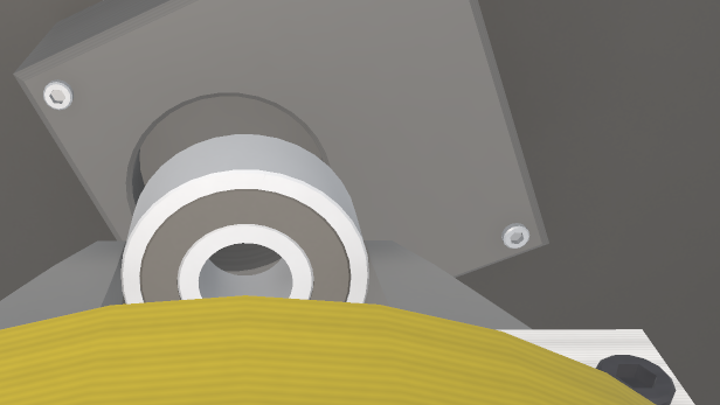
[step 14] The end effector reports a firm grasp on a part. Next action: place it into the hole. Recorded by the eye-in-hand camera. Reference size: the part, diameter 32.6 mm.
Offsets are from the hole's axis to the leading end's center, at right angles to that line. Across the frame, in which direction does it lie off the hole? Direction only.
right
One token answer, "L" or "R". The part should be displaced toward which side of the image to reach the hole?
L
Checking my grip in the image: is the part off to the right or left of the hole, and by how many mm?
Right, 2.6 mm
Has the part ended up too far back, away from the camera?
No
